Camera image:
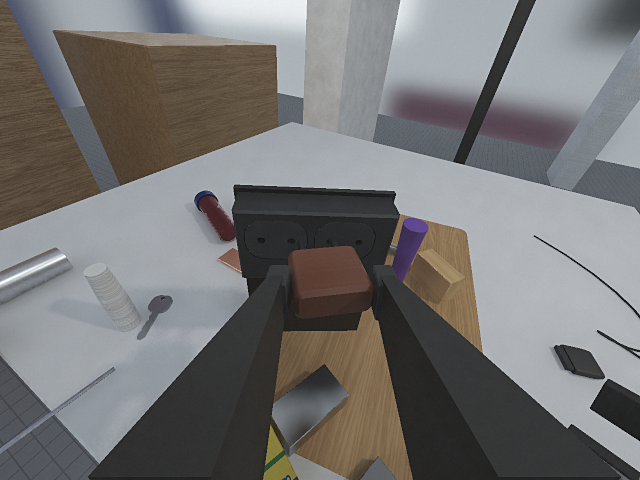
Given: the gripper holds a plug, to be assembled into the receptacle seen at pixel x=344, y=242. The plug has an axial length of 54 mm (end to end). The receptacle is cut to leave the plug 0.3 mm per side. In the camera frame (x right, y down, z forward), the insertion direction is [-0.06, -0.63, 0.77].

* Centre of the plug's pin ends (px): (316, 240)
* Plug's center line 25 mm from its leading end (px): (323, 265)
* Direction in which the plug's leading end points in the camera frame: [-0.17, -0.51, 0.84]
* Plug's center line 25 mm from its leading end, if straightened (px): (318, 270)
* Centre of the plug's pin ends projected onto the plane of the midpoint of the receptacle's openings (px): (315, 232)

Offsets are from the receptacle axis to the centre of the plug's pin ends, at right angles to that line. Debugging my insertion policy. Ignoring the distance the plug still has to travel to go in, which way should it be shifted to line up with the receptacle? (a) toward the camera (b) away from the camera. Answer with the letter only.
b

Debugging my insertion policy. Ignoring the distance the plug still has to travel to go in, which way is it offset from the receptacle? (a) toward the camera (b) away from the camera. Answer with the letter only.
a

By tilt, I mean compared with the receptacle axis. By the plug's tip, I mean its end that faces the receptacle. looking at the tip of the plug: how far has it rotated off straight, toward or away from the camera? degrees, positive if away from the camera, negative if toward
+7°

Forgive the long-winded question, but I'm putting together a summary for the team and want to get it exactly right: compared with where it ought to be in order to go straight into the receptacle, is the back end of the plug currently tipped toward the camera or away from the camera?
Toward

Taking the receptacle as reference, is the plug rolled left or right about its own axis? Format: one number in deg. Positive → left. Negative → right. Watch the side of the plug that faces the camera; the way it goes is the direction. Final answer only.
3

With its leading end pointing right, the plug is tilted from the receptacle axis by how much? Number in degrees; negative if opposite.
-8

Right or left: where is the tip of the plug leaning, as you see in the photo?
left

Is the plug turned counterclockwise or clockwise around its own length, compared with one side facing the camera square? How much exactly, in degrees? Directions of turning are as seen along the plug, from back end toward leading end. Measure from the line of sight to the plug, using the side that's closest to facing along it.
15 deg clockwise
